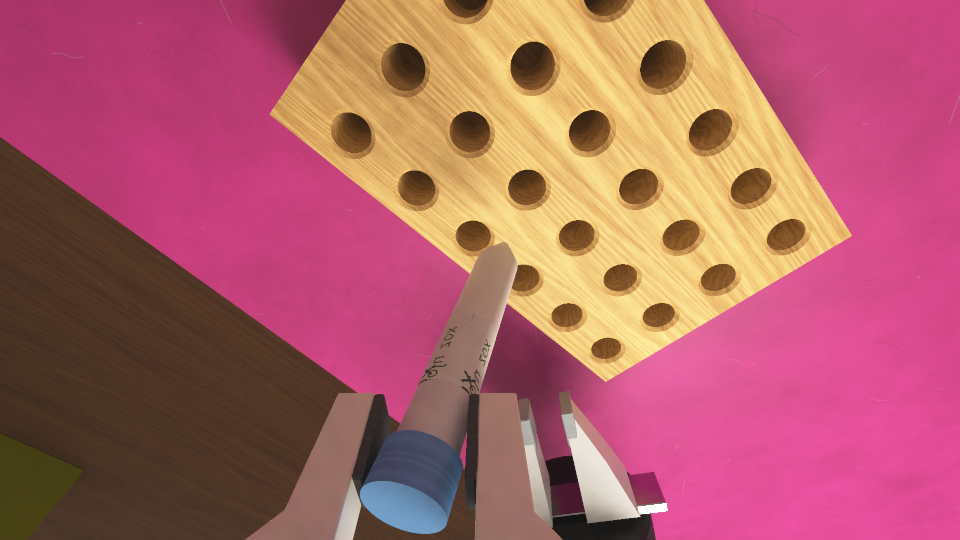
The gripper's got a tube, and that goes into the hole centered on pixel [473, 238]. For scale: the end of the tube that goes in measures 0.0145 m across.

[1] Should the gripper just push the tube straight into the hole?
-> No. Tilt the tube's rear end 12° right, pivoting on its leading end. Shift the tube 12.6 mm left and 9.2 mm away from the camera. Then push it straight in.

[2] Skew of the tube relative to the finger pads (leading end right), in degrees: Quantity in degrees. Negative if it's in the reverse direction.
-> 12

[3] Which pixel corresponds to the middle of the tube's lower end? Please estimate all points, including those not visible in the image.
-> (504, 246)

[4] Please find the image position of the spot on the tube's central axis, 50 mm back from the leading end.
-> (470, 333)

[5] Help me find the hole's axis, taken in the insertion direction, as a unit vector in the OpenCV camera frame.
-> [0.01, -0.56, 0.83]

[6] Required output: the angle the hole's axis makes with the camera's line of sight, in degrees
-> 30°

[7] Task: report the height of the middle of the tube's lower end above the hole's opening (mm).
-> 21.6 mm

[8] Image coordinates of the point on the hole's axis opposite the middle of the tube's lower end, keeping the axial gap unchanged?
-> (471, 265)

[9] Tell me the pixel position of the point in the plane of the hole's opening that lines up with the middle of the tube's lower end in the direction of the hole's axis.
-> (503, 219)
